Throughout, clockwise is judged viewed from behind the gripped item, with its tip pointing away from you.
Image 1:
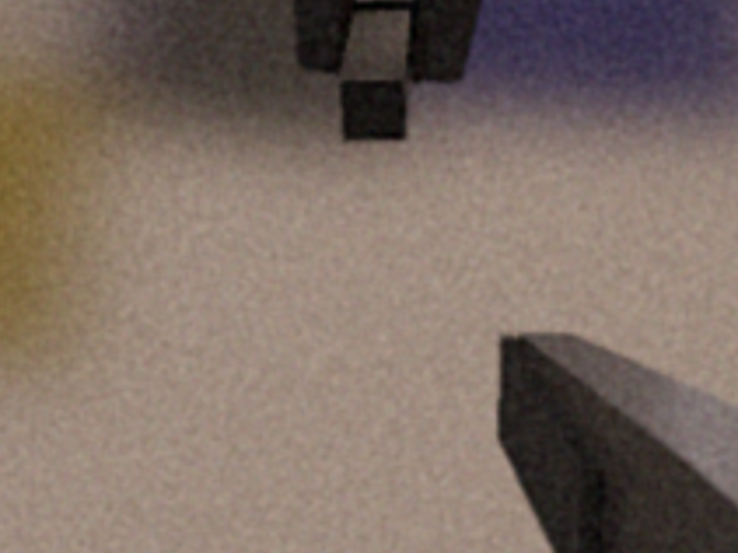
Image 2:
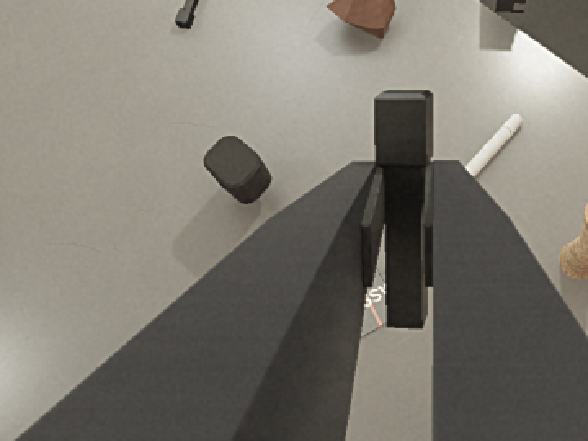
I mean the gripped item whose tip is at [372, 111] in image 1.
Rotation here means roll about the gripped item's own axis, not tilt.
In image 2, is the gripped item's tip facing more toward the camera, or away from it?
Away
